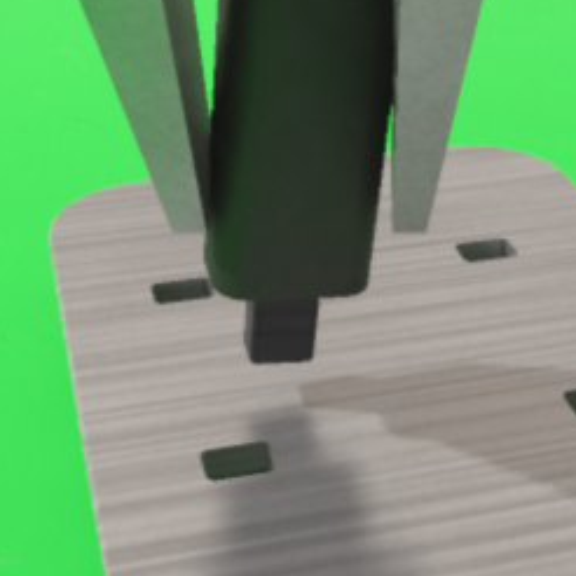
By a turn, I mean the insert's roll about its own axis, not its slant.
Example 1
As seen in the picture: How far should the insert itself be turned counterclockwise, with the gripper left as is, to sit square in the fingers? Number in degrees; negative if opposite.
-15
